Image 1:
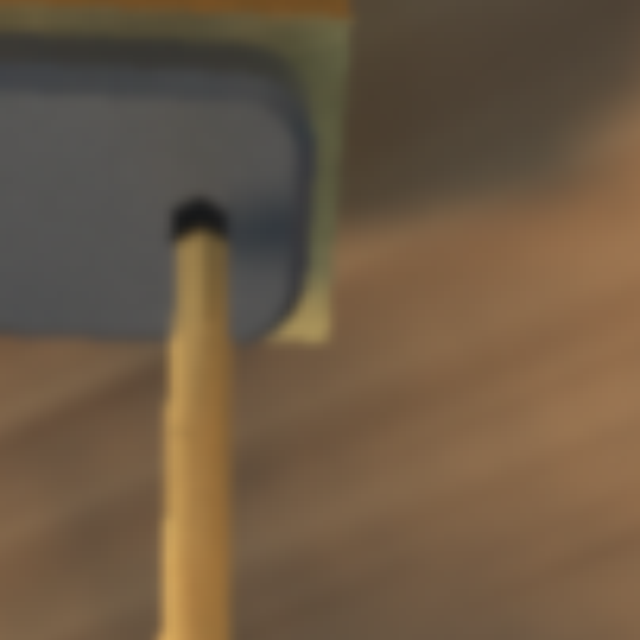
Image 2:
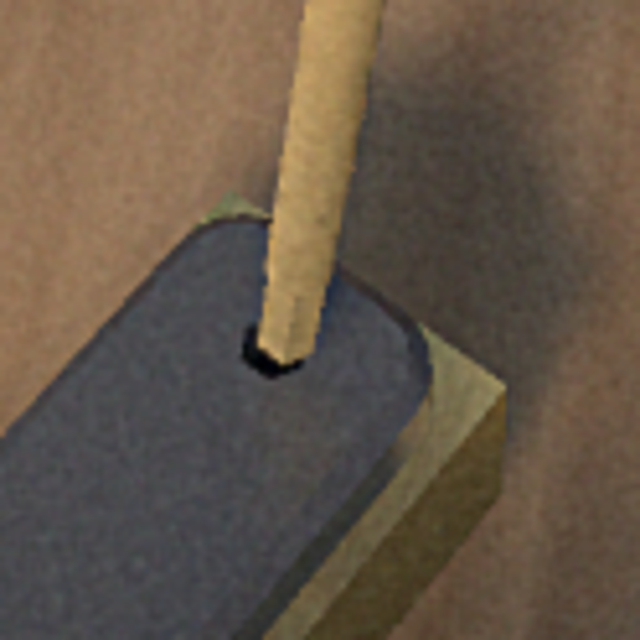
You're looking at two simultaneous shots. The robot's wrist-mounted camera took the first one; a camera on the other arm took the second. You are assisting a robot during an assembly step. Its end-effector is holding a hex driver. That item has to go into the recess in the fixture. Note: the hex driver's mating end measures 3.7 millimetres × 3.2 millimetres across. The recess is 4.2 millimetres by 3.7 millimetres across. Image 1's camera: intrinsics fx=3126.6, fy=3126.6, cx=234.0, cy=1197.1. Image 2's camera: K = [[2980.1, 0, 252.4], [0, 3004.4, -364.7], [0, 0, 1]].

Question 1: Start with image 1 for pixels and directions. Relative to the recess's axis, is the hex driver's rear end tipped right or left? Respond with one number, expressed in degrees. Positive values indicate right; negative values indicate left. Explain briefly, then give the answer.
Tip at (202, 255)
30 mm back along its center line: (197, 554)
If it were straight, that would be at (203, 492)
The difference has a component of 5.1 px left
At about 17.78 px/mm, that's 5.1 / 17.78 = 0.3 mm
Its rear end leans asin(0.3 / 30) = 1° that way, so its tip points right
=> -1
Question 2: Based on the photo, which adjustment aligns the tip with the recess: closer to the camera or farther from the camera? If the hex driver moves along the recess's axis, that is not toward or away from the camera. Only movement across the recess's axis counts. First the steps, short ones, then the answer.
Image 1: tip at (202, 255), recess at (198, 226)
Image 2: tip at (287, 335), recess at (274, 347)
Let g be the gap along the axis, d the offset away from image 1's camera, and s the offset to the right in image 1
s ≈ 0.2 mm
In image 1 it looks 1.7 mm out along the axis: 0.42 g + 0.91 d = 1.7
In image 2 it looks 0.6 mm out along the axis: 0.45 g - 0.59 d + 0.67 s = 0.6
Solving: g = 2.2 mm, d = 0.9 mm
=> closer
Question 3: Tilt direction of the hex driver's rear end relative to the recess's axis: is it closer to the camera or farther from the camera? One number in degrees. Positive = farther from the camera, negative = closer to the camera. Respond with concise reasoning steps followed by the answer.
Tip at (202, 255)
30 mm back along its center line: (197, 554)
If it were straight, that would be at (203, 492)
The difference has a component of 64.1 px farther from the camera
At about 15.81 px/mm, that's 64.1 / 15.81 = 4.1 mm
Its rear end leans asin(4.1 / 30) = 8° that way, so its tip points closer to the camera
=> 8
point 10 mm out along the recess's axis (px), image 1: (198, 298)
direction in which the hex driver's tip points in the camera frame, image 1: [0.00, -0.76, 0.65]
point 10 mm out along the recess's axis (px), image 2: (267, 265)
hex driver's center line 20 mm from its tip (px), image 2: (312, 189)
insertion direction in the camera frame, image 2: [0.04, 0.64, 0.76]
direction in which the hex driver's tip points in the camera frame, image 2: [-0.06, 0.57, 0.82]
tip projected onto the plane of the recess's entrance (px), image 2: (288, 352)
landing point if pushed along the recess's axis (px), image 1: (202, 239)
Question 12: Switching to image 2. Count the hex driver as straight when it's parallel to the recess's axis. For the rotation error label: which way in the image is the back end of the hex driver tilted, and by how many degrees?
Right, 5°
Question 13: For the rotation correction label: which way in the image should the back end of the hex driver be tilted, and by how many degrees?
Left, 5°
